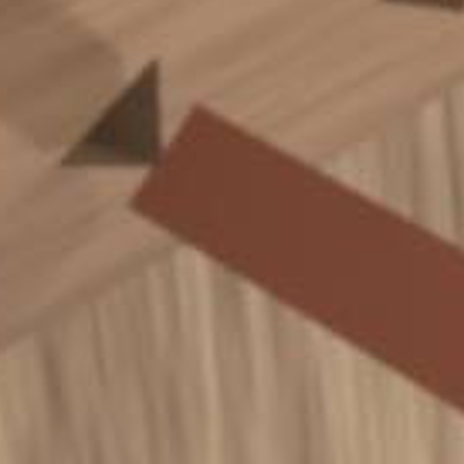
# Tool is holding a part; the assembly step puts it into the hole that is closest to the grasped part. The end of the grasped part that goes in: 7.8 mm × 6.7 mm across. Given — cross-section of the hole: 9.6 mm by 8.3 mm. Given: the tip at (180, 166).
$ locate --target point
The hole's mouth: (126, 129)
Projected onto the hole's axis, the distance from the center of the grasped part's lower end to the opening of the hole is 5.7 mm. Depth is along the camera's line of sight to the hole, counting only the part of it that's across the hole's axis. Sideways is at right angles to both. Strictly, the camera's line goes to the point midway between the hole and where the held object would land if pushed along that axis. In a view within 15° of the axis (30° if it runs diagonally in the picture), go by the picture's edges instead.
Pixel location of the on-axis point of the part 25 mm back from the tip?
(440, 317)
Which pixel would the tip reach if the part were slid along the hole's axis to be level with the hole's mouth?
(130, 131)
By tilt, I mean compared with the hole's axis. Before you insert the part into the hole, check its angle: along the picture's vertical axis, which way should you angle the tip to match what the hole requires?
Up
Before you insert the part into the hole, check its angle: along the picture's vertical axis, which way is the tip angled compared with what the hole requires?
Down
